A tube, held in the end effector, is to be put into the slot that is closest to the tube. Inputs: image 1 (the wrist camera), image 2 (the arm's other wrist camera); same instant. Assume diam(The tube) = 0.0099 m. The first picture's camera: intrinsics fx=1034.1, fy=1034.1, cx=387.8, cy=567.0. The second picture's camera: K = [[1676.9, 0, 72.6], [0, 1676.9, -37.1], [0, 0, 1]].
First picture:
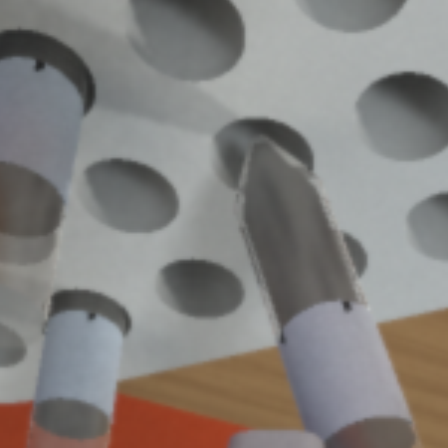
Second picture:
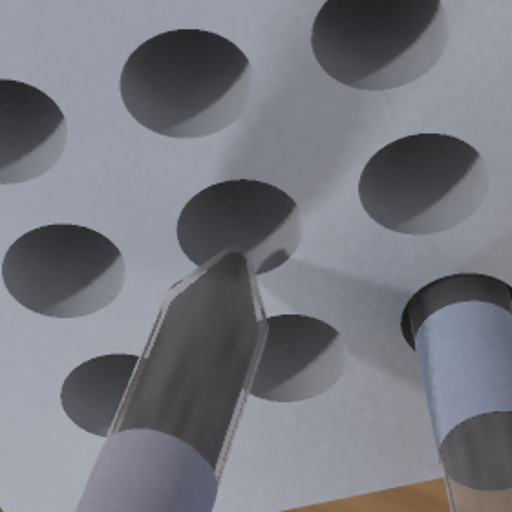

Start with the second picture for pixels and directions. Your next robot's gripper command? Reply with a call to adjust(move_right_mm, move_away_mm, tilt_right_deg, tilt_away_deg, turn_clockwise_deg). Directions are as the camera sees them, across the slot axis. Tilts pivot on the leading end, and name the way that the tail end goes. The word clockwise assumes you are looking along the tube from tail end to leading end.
adjust(0.4, -2.7, 17, 2, 0)
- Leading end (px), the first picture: x=259, y=144
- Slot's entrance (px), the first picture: x=261, y=160
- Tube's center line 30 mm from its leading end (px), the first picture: x=333, y=354
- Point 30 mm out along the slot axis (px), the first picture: x=246, y=379
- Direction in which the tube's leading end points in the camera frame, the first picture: [-0.30, -0.86, 0.41]
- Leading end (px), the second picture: x=237, y=255
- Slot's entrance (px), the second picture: x=240, y=229
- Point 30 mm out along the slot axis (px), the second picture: x=264, y=480
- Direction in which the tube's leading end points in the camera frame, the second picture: [0.31, -0.50, 0.80]
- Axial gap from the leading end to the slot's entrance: 1 mm
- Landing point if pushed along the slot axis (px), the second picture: x=237, y=251
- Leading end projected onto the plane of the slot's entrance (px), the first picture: x=259, y=140

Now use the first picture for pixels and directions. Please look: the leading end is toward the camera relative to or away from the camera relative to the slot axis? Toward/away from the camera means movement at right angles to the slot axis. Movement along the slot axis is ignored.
Toward

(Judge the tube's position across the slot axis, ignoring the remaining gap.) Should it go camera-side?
No.

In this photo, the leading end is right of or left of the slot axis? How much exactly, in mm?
0 mm

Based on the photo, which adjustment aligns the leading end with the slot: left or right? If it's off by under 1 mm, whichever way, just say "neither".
neither
